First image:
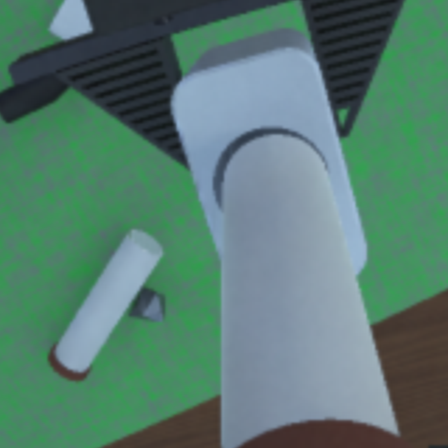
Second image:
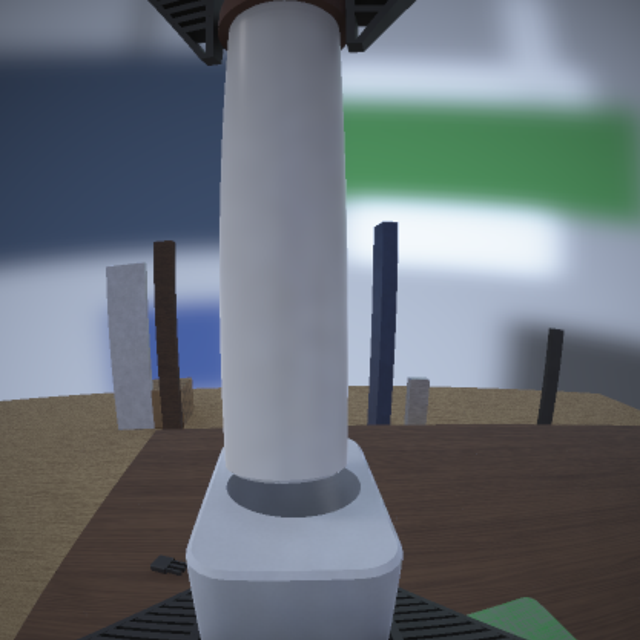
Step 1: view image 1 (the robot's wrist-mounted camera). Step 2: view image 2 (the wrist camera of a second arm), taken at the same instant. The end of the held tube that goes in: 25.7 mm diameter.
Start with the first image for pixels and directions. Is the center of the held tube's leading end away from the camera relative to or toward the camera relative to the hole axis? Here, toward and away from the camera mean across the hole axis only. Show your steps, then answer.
The first image: tip at (275, 182), hole at (271, 184)
The second image: tip at (286, 466), hole at (293, 483)
Let g be the gap along the axis, d the offset away from the first image's camera, and s the offset to the right in the first image
s ≈ 1.0 mm
In the first image it looks -0.5 mm out along the axis: 0.29 g + 0.96 d - 0.01 s = -0.5
In the second image it looks 3.5 mm out along the axis: 0.9 g + 0.43 d + 0.12 s = 3.5
Solving: g = 4.7 mm, d = -1.9 mm
=> toward
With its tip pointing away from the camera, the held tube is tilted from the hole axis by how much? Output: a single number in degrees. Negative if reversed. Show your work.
If it were straight, the held tube would be seen about 17° from end-on
It's seen about 25° from end-on
Its back end leans 25 - 17 = 8° away from the camera, so its tip points toward the camera
=> -8
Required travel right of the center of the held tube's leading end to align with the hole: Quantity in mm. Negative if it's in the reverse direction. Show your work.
Tip at (275, 182), hole at (271, 184)
Gap along the axis ≈ 4.7 mm
Pushed straight in, it lands at (275, 176)
Its miss has a component of 4.1 px right
Scale that way ≈ 3.98 px/mm
Offset = 4.1 / 3.98 = 1.0 mm
=> -1.0
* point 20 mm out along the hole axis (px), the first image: (270, 209)
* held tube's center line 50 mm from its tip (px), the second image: (283, 228)
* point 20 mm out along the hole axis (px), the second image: (293, 394)
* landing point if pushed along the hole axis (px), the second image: (286, 486)
